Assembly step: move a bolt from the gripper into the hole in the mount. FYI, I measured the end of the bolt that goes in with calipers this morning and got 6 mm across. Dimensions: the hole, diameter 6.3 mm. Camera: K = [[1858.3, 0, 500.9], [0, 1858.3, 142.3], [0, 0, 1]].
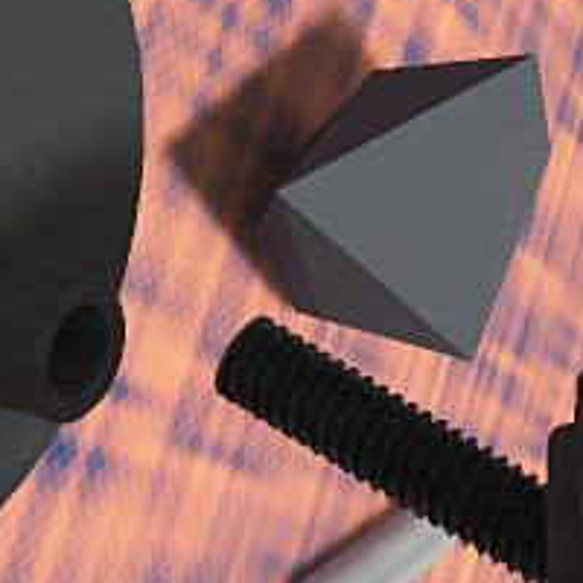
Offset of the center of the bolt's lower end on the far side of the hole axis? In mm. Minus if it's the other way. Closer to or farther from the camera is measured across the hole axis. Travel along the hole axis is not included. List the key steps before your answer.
Tip at (241, 354), hole at (84, 352)
Gap along the axis ≈ 12.4 mm
Pushed straight in, it lands at (81, 314)
Its miss has a component of 13.1 px to the near side
Scale that way ≈ 8.86 px/mm
Offset = 13.1 / 8.86 = 1.5 mm
Final answer: -1.5

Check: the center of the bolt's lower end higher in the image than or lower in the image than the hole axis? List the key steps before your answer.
Tip at (241, 354), hole at (84, 352)
Gap along the axis ≈ 12.4 mm
Pushed straight in, it lands at (81, 314)
Its miss has a component of 35.6 px toward the top of the picture
Scale that way ≈ 15.36 px/mm
Offset = 35.6 / 15.36 = 2.3 mm
Final answer: higher

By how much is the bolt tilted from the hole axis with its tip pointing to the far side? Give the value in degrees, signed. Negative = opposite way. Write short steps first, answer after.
If it were straight, the bolt would be seen about 60° from end-on
It's seen about 69° from end-on
Its back end leans 69 - 60 = 9° to the far side, so its tip points to the near side
Final answer: -9

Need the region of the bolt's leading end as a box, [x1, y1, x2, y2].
[212, 314, 268, 394]

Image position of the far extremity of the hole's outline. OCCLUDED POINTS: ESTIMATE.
(110, 358)

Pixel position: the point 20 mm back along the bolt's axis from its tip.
(510, 515)
